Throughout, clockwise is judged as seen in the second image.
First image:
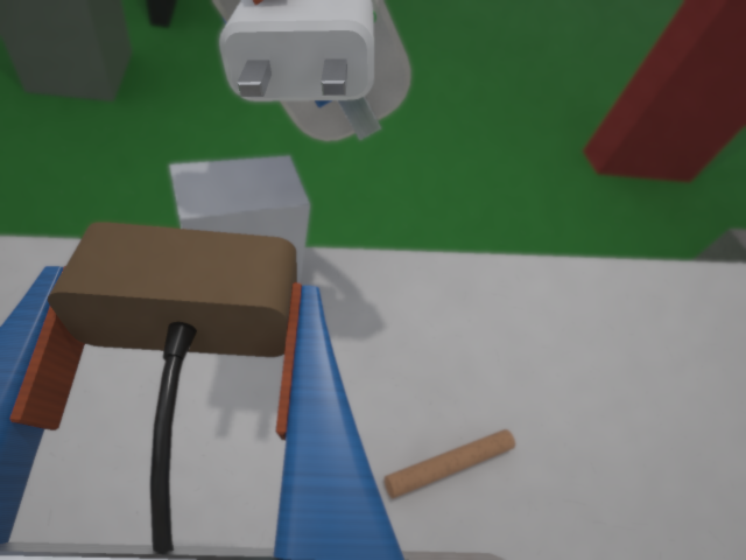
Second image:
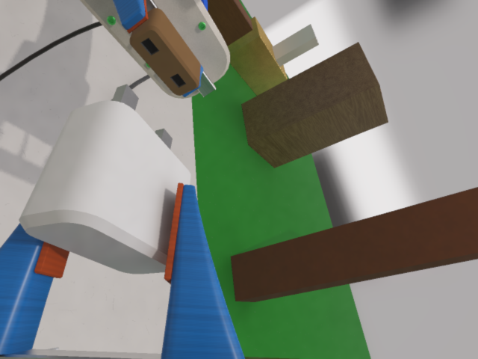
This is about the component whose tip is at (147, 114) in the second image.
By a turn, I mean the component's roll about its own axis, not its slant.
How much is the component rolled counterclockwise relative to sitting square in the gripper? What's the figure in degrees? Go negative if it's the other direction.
26.0
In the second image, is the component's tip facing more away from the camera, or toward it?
away
